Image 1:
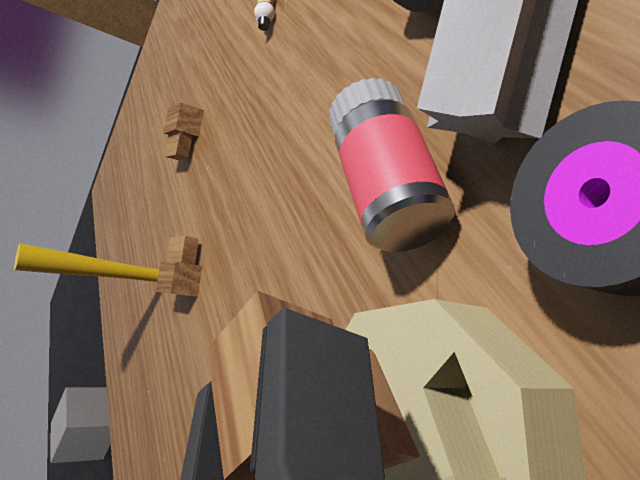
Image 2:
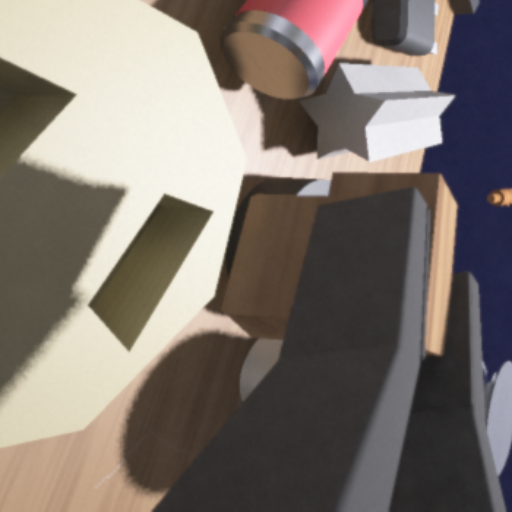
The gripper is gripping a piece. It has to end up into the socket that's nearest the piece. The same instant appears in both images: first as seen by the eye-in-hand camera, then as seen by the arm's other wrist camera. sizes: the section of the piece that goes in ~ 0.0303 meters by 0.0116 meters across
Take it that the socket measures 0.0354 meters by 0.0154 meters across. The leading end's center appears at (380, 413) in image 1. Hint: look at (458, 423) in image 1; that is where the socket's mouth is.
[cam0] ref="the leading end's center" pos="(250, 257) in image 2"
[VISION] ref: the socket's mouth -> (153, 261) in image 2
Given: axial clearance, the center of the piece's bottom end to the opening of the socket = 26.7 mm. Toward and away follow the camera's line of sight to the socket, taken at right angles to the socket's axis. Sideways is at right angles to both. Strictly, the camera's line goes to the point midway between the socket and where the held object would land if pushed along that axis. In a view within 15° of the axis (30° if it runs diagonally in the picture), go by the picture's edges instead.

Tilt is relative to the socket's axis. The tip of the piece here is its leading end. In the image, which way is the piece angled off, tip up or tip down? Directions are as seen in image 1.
Tip down
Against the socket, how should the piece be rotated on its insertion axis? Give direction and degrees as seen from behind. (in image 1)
Clockwise 13°
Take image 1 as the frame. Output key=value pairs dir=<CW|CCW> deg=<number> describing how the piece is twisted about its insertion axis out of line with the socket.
dir=CCW deg=13
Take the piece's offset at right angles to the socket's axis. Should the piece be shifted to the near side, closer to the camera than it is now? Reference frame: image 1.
Yes
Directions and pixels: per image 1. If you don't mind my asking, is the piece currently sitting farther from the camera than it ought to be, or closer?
farther
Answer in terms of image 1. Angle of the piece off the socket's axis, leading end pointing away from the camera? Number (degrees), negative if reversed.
+6
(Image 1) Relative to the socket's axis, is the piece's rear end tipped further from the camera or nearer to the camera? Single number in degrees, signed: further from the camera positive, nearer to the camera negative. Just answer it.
-6
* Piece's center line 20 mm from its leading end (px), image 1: (320, 397)
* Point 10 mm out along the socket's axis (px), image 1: (433, 425)
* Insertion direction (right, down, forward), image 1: [0.80, 0.17, 0.57]
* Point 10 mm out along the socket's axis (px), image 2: (185, 266)
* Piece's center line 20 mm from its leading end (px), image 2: (339, 261)
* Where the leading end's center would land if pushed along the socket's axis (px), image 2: (160, 244)
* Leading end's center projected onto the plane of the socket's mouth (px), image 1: (451, 411)
